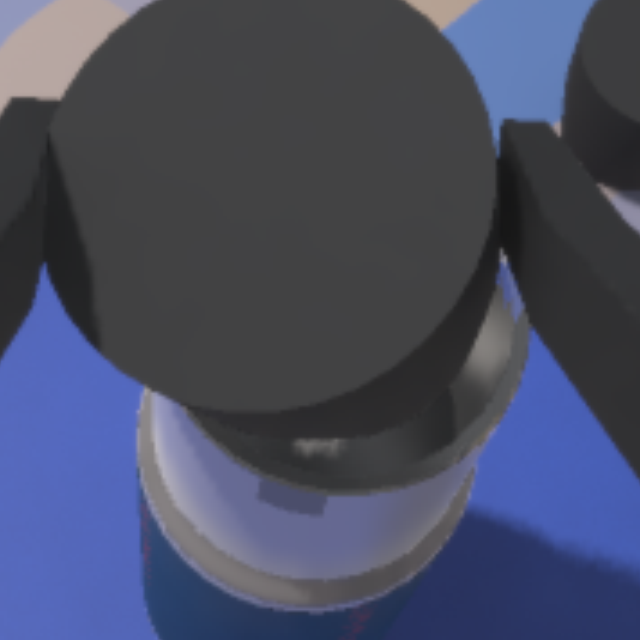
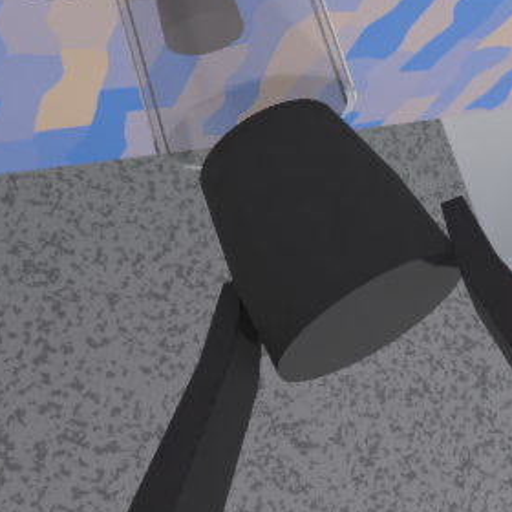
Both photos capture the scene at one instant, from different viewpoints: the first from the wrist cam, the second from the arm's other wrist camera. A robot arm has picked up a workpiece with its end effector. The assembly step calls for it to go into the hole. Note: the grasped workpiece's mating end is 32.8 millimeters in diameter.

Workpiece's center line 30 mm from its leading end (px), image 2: [354, 289]
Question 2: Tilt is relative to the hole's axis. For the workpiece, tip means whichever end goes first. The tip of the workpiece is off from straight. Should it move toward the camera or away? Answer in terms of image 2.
toward
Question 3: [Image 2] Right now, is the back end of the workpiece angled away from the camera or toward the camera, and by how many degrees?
Toward the camera, 10 degrees
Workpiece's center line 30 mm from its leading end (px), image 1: [277, 202]
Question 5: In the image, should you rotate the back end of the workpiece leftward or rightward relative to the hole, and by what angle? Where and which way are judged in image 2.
Leftward, 13°
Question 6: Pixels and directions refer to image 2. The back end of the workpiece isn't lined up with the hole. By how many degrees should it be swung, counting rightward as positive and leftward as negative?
-13°
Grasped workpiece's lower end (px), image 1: [340, 296]
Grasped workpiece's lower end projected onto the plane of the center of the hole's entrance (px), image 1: [334, 319]
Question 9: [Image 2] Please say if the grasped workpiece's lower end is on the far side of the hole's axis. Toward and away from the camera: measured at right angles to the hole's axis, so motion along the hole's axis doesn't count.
No
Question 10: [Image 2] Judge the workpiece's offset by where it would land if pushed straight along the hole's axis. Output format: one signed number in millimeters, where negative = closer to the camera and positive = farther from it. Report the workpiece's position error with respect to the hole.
-1
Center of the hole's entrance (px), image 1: [343, 306]
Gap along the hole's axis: 0.006 m
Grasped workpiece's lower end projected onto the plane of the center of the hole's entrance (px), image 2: [260, 122]
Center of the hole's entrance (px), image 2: [258, 126]
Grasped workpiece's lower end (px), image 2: [269, 152]
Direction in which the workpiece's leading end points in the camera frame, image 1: [0.18, 0.33, 0.93]
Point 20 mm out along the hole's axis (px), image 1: [365, 224]
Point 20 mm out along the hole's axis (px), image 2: [290, 228]
